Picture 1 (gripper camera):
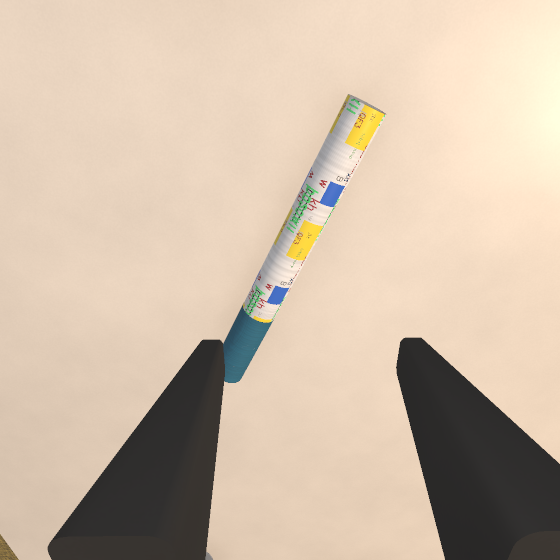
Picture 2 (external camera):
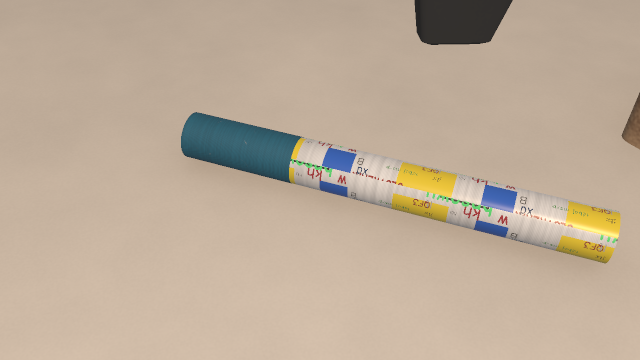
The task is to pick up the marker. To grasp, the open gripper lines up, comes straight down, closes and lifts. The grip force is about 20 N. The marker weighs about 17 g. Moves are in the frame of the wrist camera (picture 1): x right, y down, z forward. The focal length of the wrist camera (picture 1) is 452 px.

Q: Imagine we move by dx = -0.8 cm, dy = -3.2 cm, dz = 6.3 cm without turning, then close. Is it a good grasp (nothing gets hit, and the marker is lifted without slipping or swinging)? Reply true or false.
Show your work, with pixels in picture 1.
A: Open fingertips: (223, 259) and (343, 258)
Their height above the table: 0.5 cm
Way in: clear.
The fingers overlap it by 1.1 cm from their tips.
Width at the pads: 2.3 cm
Once gripped, the pads press on it head-on.
Weight: about 17 g
Center of mass: (285, 259), 0.2 cm horizontally from the middle of where it's gripped
The pads can hold that.
Answer: true
